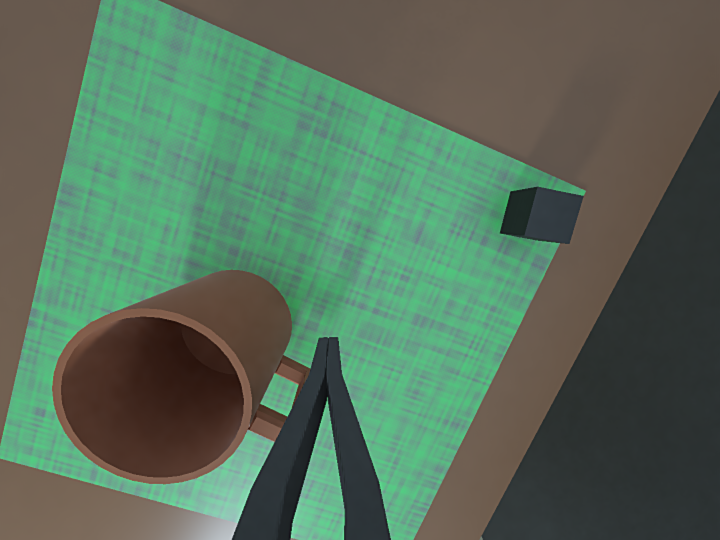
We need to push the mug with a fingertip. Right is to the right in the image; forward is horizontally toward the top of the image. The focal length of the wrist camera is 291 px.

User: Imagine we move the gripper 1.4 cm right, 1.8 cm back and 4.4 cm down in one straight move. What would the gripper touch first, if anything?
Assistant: Nothing
